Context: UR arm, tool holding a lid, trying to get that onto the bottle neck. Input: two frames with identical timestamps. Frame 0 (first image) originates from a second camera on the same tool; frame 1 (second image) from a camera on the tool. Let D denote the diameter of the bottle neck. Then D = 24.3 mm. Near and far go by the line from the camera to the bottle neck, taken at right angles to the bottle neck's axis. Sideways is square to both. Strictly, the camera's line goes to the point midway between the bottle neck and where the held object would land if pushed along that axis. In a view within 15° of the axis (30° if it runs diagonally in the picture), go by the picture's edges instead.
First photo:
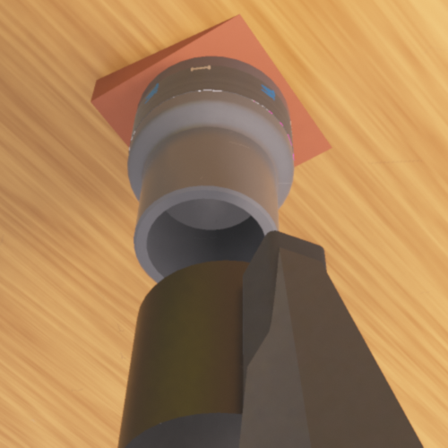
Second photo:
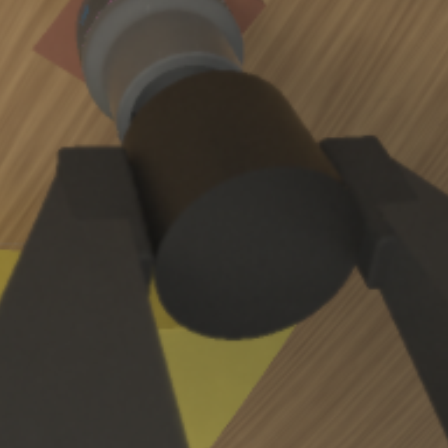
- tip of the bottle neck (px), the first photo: (206,247)
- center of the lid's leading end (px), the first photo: (228,328)
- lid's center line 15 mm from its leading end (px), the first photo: (225,407)
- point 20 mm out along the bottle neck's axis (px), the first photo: (201,332)
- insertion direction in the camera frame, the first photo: [0.01, -0.58, 0.81]
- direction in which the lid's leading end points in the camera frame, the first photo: [0.02, -0.61, 0.80]
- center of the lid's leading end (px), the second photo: (209,151)
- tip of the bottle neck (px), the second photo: (188,118)
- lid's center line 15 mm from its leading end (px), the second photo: (236,206)
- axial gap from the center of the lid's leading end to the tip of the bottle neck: 18.0 mm
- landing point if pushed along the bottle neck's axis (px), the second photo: (186,96)
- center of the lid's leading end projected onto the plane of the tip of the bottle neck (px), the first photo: (230,251)
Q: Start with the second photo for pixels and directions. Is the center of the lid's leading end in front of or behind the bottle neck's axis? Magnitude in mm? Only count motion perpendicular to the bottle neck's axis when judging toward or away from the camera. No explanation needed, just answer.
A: 3.9 mm in front
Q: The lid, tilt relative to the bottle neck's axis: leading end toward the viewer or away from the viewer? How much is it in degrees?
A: 1° toward
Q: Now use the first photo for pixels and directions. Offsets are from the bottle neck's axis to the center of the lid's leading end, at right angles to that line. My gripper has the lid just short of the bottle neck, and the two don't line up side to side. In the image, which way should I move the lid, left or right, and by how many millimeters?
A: Left, 4.0 mm
